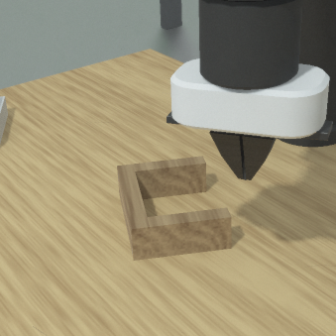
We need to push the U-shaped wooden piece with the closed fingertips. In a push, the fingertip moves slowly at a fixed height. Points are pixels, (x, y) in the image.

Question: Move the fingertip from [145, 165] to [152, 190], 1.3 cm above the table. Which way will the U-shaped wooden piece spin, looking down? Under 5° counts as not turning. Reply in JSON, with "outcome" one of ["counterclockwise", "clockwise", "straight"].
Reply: {"outcome": "straight"}
